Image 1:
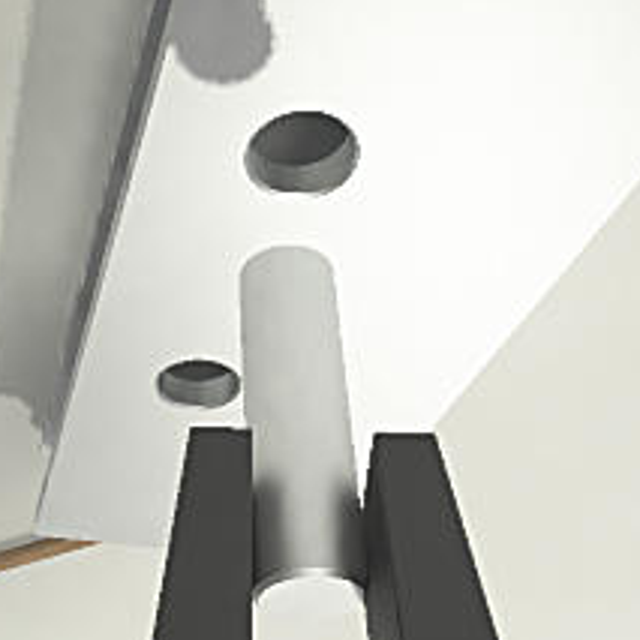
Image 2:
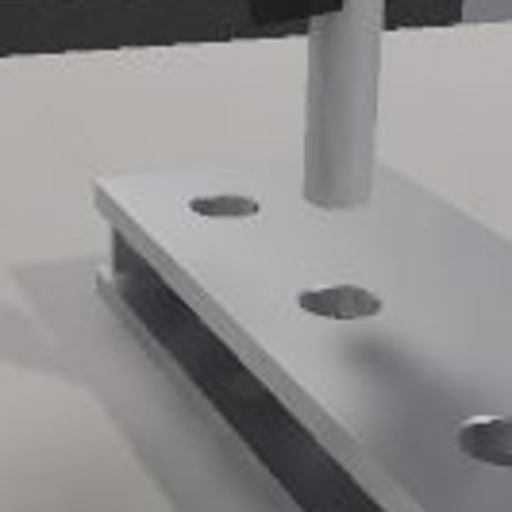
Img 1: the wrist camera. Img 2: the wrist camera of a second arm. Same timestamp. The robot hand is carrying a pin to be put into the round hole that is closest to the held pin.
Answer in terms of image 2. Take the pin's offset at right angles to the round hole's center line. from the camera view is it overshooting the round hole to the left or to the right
to the left
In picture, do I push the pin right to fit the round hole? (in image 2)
Yes
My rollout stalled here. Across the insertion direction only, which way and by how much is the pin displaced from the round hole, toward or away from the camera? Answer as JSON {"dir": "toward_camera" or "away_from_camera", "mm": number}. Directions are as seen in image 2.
{"dir": "toward_camera", "mm": 3.1}
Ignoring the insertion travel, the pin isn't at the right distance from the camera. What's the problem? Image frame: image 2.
It's too close to the camera.
